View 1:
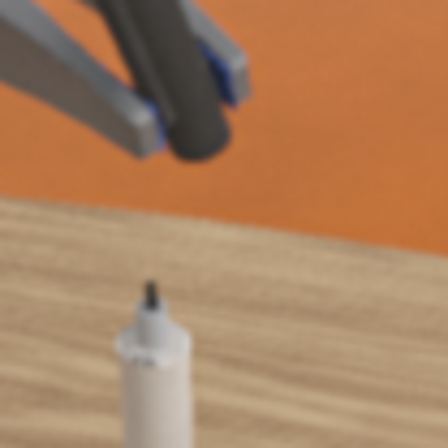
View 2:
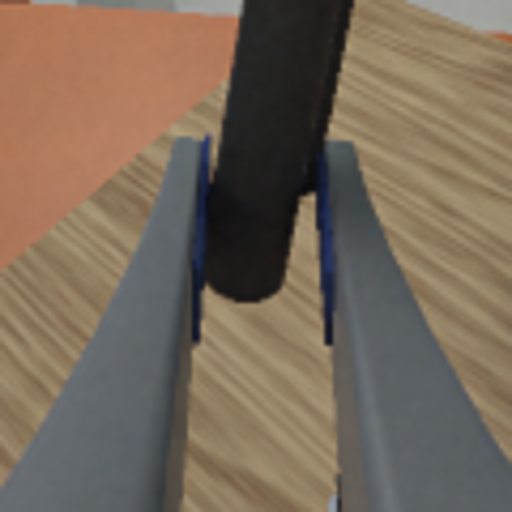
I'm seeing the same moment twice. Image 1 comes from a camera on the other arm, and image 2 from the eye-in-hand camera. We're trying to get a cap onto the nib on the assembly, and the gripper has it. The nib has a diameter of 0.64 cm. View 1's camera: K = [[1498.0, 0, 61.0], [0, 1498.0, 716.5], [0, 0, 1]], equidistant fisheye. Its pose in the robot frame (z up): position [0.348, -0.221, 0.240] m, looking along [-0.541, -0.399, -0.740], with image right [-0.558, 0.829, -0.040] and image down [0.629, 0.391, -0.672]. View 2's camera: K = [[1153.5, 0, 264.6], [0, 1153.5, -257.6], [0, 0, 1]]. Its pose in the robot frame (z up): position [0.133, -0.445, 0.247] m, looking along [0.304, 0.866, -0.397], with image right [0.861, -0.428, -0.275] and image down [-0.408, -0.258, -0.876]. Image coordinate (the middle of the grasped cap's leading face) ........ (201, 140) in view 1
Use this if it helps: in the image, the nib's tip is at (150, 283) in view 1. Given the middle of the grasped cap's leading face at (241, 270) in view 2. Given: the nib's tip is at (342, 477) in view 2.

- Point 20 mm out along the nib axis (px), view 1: (146, 195)
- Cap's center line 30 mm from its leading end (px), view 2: (277, 73)
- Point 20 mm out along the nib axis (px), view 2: (318, 360)
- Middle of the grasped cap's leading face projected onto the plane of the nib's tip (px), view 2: (282, 451)
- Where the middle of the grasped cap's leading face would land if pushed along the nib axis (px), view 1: (203, 281)

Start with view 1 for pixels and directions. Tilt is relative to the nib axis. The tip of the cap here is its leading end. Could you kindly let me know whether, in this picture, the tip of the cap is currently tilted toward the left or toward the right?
The tip is tilted toward the right.

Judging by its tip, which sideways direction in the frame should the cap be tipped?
Left

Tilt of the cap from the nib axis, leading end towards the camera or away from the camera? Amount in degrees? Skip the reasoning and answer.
Away, 10 degrees

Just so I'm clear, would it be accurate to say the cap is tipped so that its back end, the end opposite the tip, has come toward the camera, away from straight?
Yes

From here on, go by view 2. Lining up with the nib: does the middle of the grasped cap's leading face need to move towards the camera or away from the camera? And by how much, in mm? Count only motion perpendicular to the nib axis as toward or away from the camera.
Towards, 6.2 mm

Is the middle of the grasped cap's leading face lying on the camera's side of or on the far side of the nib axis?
Far side
